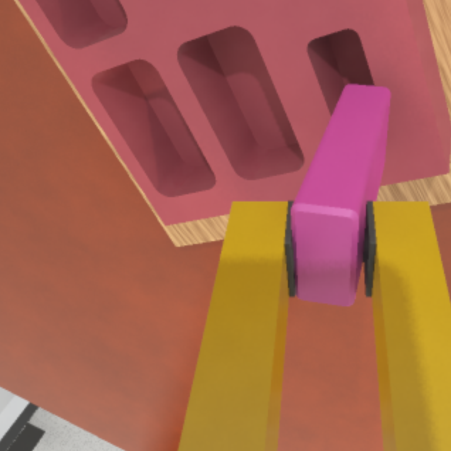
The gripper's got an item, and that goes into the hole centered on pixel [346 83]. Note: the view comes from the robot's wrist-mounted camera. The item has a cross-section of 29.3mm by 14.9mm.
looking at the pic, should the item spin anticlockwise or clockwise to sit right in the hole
anticlockwise

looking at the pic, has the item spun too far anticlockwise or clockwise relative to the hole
clockwise

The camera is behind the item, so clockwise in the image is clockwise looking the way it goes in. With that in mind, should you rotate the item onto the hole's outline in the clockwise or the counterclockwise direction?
Rotate it in the counterclockwise direction.

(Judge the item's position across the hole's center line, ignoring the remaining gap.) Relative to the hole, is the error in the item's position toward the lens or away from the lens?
Away from the lens

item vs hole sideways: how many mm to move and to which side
11.4 mm, left

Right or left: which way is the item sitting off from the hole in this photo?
right
